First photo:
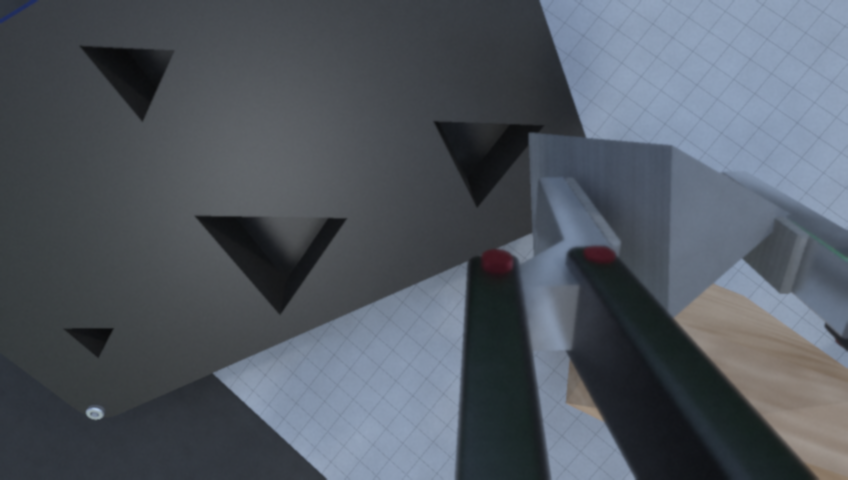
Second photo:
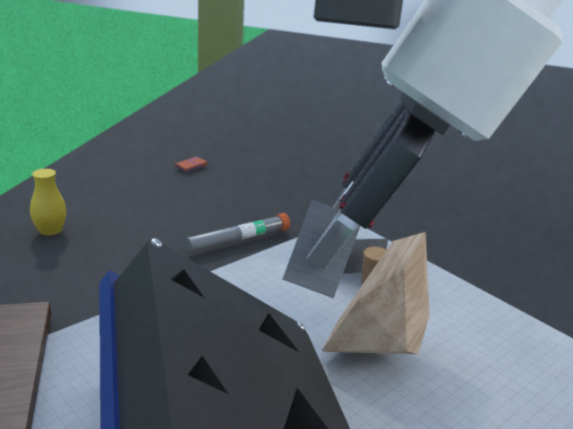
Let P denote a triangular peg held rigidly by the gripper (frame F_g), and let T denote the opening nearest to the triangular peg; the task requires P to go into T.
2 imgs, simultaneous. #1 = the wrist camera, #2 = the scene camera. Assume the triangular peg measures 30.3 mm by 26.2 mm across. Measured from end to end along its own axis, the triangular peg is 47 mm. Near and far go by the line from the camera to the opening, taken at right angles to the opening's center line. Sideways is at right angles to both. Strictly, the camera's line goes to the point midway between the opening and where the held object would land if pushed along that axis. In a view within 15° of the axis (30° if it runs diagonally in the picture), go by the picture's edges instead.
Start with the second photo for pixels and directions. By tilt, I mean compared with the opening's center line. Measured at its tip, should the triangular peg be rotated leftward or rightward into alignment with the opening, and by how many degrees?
Leftward, 22°

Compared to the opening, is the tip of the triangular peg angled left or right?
Right.

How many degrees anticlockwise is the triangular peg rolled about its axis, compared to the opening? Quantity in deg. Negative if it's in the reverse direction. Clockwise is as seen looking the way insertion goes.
-25

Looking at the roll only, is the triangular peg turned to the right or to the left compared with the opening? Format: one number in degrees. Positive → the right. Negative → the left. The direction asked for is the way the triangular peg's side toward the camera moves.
-25

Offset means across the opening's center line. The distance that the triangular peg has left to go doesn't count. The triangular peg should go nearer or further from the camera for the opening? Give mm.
Nearer, 13.9 mm.

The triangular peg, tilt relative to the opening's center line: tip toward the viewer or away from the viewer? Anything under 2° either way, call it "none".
toward

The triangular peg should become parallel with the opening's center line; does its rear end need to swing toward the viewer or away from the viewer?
toward
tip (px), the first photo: (563, 191)
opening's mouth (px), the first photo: (485, 153)
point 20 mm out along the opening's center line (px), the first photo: (499, 187)
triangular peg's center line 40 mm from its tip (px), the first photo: (682, 221)
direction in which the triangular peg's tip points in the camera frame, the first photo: [-0.31, -0.21, 0.93]
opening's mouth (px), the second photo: (275, 331)
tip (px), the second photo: (306, 287)
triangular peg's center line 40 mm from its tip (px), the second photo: (331, 220)
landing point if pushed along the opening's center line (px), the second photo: (276, 320)
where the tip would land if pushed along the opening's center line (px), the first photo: (535, 145)

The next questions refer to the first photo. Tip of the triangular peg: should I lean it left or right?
Right.

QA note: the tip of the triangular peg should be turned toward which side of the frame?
Right
